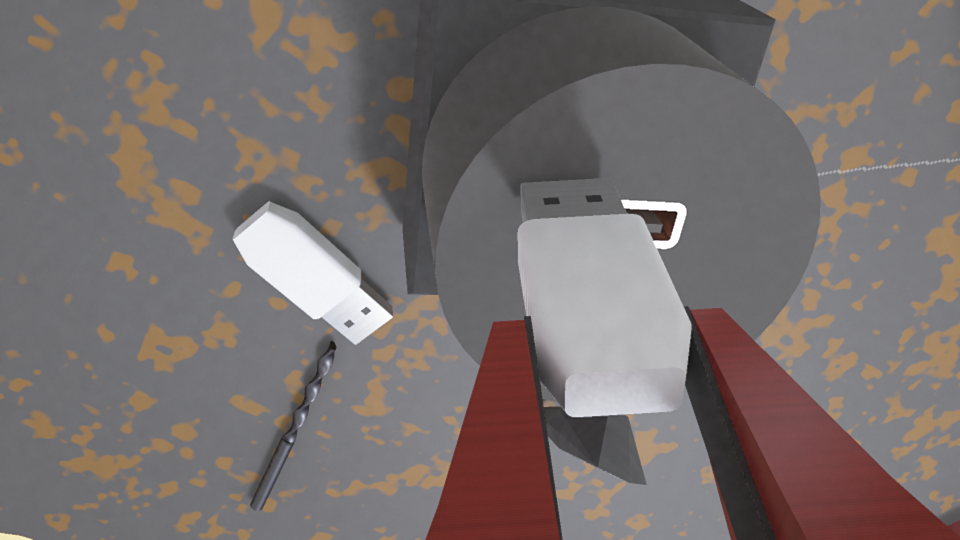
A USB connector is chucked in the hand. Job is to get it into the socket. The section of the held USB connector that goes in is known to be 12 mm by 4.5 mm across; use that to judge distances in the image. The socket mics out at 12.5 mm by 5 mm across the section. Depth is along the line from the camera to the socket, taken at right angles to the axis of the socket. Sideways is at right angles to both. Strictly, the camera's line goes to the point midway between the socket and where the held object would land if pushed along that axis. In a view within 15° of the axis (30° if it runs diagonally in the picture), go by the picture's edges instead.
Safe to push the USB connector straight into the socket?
Not yet. Tilt the USB connector's tail end 5 deg to the right, pivoting on its tip. Roll it 10 deg clockwise, as seen from its tail end. Move the USB connector 5.8 mm to the right and 10.8 mm away from the viewer. Then push it straight in.

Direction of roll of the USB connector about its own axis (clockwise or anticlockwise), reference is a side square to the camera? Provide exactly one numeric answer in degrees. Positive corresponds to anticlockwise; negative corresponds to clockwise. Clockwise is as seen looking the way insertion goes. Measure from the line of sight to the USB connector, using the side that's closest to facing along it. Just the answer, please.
-16

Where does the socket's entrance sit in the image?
(632, 224)

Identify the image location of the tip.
(566, 194)

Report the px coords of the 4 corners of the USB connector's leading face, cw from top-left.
(520, 182), (612, 176), (610, 207), (520, 212)

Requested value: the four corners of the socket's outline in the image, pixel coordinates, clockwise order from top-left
(593, 206), (679, 210), (669, 241), (586, 237)

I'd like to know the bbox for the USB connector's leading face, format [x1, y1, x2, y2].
[520, 176, 612, 212]

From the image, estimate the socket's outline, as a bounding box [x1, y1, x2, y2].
[586, 206, 679, 241]

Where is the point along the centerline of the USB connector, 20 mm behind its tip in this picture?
(591, 279)

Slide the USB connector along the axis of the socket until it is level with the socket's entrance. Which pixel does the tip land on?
(562, 187)

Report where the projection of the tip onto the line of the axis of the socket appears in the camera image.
(637, 232)

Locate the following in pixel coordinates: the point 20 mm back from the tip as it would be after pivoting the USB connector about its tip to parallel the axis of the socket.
(607, 276)
